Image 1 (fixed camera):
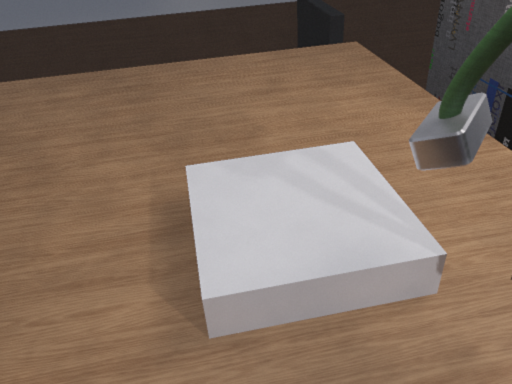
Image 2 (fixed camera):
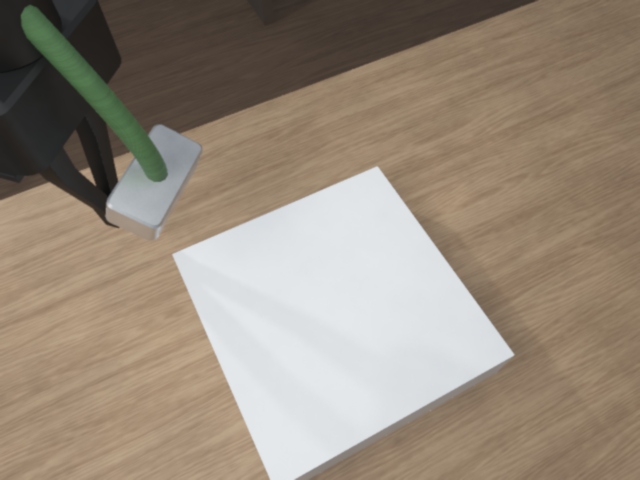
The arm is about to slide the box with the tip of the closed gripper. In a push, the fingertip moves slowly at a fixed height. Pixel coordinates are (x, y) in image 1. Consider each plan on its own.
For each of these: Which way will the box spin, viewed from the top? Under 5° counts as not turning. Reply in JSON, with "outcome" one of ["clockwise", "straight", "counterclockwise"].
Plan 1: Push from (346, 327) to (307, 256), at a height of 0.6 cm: {"outcome": "straight"}
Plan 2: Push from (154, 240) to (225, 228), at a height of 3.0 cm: {"outcome": "straight"}
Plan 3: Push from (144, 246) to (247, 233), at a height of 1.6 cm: {"outcome": "straight"}
